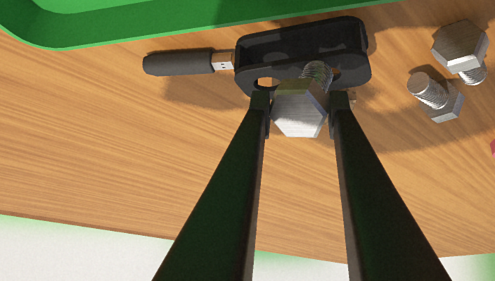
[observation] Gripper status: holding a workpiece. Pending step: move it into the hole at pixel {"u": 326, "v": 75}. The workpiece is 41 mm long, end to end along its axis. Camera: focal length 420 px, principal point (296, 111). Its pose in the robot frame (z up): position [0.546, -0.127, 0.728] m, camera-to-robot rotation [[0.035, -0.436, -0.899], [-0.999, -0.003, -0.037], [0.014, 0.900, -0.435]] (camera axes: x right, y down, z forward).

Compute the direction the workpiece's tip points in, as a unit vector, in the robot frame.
[-0.48, -0.32, -0.82]
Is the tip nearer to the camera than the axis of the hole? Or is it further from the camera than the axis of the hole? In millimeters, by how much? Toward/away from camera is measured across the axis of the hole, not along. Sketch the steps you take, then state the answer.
Tip at (318, 73), hole at (326, 75)
Gap along the axis ≈ 5.3 mm
Pushed straight in, it lands at (318, 64)
Its miss has a component of 11.0 px nearer to the camera
Scale that way ≈ 0.98 px/mm
Offset = 11.0 / 0.98 = 11.2 mm
=> 11.2 mm nearer
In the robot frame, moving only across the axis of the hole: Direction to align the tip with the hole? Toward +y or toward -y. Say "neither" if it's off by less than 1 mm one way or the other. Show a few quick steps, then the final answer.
Move to the right ≈ 4.0 mm, along [0.11, -0.99, 0.00]
Move further from the camera ≈ 11.2 mm, along [-0.99, -0.11, 0.00]
y: 4.0 × -0.99 + 11.2 × -0.11 = -5.2 mm
=> -y
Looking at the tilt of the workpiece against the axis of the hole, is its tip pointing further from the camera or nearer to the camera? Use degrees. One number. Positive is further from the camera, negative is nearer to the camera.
32
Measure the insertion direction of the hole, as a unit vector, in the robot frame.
[0.00, 0.00, -1.00]
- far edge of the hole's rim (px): (326, 82)
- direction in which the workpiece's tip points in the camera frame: [0.29, -0.53, 0.80]
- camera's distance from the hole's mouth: 23.0 cm
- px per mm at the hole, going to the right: 1.8
